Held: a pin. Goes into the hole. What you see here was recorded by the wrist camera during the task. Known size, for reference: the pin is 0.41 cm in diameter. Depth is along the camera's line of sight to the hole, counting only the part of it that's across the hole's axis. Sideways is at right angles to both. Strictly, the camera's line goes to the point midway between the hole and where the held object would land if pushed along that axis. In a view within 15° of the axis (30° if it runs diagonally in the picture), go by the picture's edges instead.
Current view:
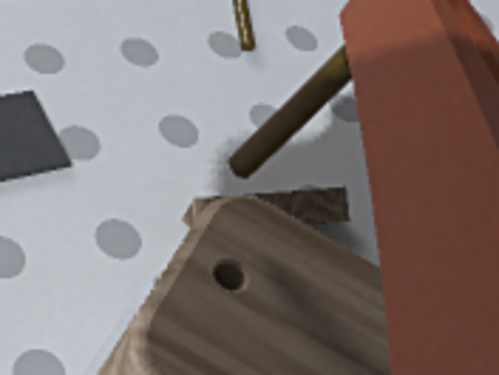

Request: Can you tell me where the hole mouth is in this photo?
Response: (231, 274)

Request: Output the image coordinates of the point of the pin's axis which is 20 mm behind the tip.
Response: (332, 77)

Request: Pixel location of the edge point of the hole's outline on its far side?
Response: (237, 264)

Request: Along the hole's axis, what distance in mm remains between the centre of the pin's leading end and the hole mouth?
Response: 7.1 mm

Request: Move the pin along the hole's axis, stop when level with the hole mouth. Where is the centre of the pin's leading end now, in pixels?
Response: (217, 199)

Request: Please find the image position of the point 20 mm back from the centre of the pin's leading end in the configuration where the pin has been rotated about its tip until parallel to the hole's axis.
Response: (294, 72)

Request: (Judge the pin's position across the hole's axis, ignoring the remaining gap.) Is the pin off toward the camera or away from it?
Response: away

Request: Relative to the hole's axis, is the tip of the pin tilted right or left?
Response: Left

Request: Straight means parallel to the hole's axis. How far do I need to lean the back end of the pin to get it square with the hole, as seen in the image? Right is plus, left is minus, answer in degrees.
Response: -13°

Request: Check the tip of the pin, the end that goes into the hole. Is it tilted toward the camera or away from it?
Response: Toward the camera

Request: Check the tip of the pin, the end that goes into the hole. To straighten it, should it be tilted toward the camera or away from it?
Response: Away from it
